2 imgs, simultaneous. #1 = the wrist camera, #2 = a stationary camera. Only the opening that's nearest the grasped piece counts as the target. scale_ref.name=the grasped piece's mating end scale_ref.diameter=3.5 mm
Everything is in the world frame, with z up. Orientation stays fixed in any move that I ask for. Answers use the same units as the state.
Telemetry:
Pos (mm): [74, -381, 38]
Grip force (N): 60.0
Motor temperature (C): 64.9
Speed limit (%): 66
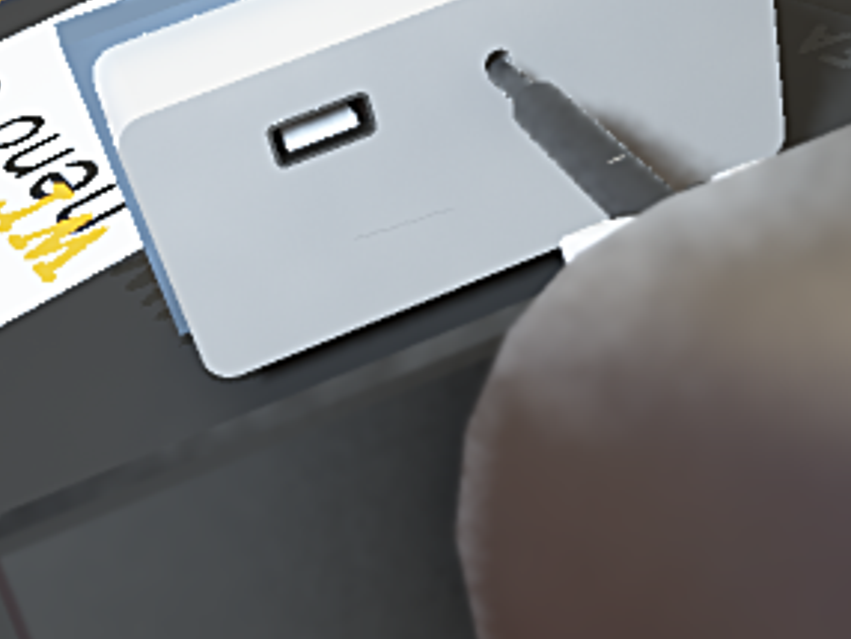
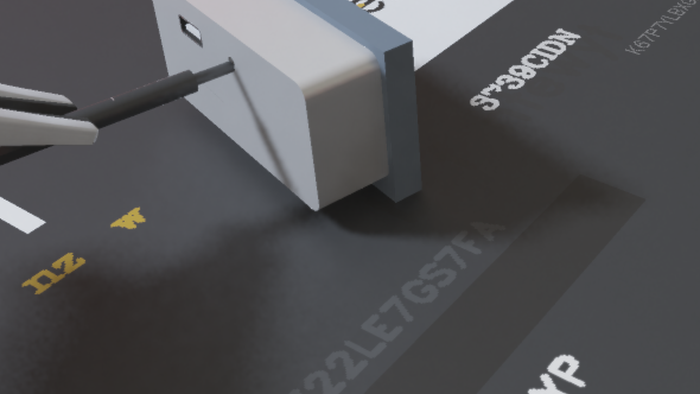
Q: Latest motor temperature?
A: 64.9 C
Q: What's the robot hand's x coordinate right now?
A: 74 mm
